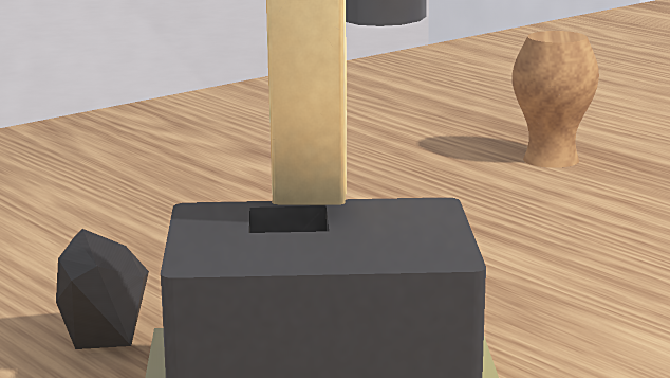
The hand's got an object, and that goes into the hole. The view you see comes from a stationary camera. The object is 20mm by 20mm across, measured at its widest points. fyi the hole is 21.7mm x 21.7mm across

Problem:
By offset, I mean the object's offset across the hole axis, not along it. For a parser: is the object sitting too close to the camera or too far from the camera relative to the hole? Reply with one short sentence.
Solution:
It is too far from the camera.

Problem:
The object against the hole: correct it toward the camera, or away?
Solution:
toward the camera

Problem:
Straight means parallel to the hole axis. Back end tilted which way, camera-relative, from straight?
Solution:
Toward the camera.

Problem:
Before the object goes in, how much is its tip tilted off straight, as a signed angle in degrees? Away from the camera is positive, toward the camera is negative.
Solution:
+2.6°

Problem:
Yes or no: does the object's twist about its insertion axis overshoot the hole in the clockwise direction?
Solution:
Yes

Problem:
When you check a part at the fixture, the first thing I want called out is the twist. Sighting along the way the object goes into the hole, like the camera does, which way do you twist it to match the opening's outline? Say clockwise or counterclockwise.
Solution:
counterclockwise

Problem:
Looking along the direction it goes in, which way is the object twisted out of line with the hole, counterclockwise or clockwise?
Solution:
It's twisted 4.6° clockwise out of line.

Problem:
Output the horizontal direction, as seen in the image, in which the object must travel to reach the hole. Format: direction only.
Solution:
left

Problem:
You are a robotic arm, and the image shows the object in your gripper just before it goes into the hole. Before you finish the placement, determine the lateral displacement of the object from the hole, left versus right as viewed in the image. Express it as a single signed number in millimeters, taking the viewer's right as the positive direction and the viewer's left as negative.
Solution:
+6 mm
